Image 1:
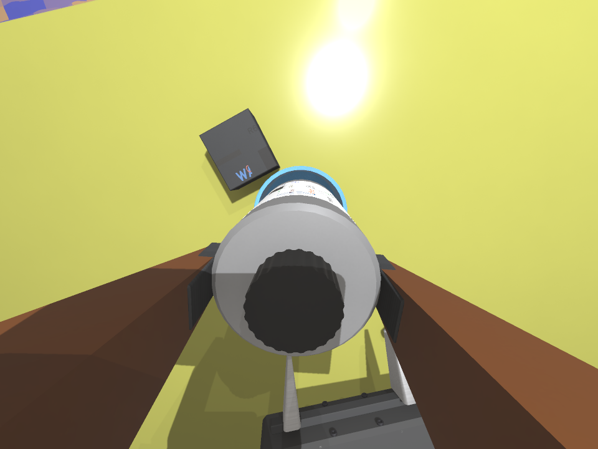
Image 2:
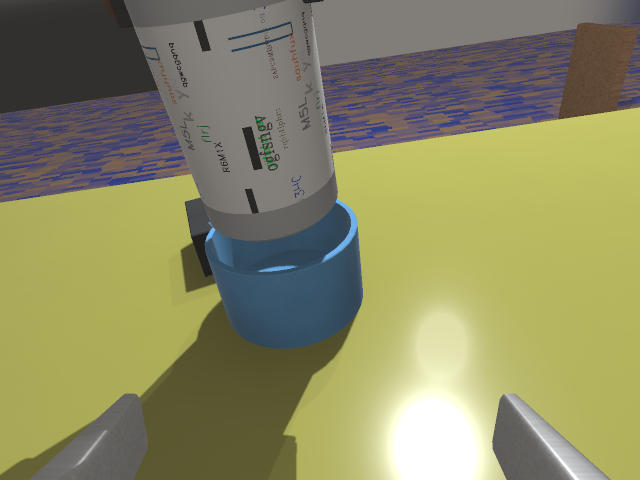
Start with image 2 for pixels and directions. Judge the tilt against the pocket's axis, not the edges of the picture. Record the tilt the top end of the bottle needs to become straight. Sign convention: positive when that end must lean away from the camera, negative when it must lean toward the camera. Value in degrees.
4°
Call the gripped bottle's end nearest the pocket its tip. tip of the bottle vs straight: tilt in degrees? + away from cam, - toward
+4°
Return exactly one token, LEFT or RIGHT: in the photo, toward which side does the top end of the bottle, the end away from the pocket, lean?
LEFT
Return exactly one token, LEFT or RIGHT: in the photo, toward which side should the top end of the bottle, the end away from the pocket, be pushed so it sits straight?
RIGHT
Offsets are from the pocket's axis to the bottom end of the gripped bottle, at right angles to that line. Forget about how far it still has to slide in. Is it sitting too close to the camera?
Yes
